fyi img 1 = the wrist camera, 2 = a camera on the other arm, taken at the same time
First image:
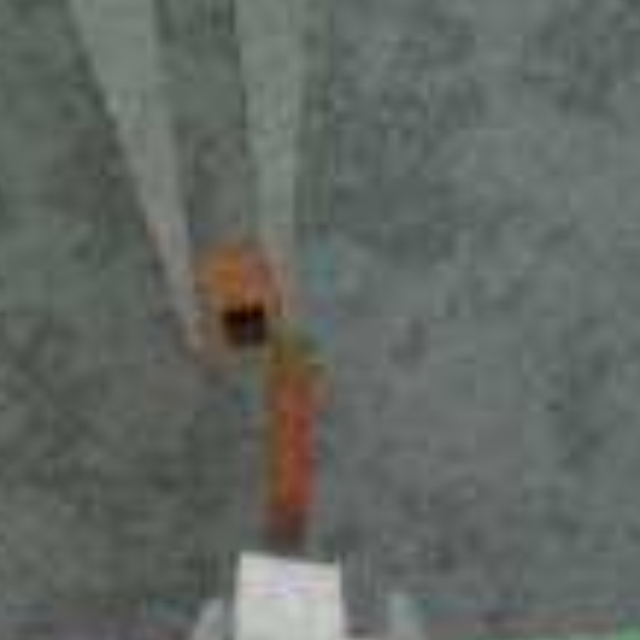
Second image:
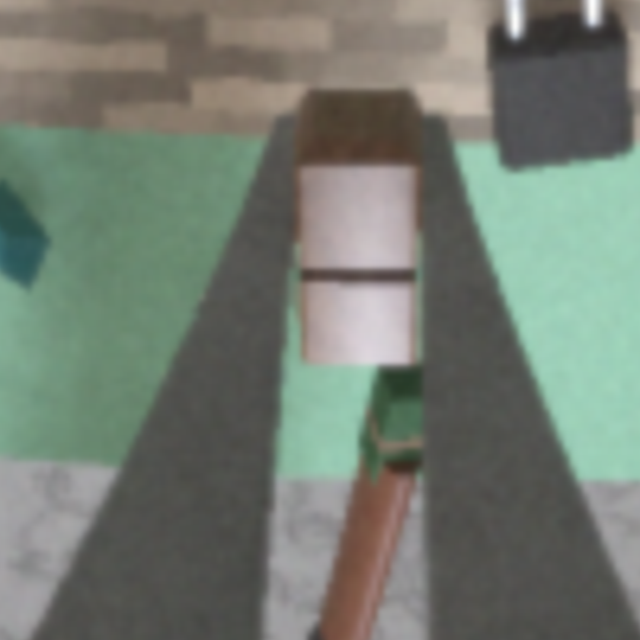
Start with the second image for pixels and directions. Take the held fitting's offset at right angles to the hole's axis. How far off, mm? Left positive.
-4.6 mm
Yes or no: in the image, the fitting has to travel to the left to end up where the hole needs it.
Yes
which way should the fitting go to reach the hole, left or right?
left
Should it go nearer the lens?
Yes
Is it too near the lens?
No
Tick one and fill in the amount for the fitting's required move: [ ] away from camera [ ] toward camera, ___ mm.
Toward camera, 1.7 mm
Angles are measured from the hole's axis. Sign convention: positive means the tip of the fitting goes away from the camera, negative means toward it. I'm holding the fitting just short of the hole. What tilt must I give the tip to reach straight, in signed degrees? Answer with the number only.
3
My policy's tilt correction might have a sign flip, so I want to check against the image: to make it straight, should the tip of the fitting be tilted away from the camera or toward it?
The tip should be tilted away from the camera.
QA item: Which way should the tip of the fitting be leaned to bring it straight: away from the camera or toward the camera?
The tip should be leaned 3° away from the camera.
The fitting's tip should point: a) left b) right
a
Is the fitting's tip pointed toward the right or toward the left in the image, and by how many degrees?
Toward the right, 10°
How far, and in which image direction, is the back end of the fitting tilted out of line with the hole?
10° to the left
